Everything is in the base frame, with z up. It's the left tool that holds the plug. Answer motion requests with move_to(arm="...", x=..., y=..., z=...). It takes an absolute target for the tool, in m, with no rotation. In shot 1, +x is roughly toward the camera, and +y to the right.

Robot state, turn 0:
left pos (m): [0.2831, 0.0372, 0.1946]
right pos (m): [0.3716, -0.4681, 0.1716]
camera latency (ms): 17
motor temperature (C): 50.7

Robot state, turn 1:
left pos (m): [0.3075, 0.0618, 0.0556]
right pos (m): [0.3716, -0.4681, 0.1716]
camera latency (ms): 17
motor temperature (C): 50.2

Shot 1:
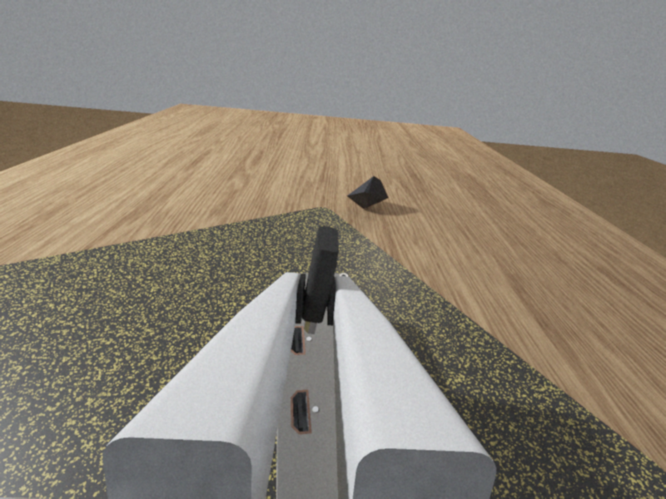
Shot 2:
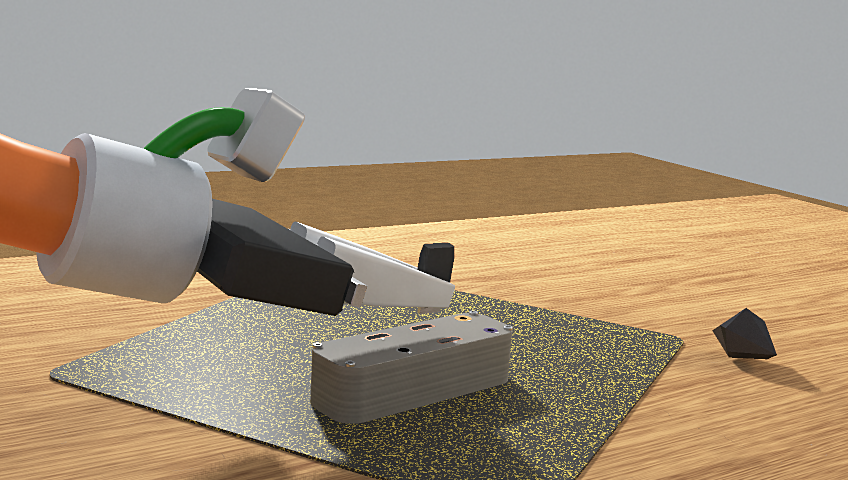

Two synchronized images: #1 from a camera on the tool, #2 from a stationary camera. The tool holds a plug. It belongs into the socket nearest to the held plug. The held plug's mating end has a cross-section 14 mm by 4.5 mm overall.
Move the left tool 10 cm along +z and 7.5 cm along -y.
move_to(arm="left", x=0.3075, y=-0.0132, z=0.1556)
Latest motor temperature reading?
50.2 C
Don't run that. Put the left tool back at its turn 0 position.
move_to(arm="left", x=0.2831, y=0.0372, z=0.1946)
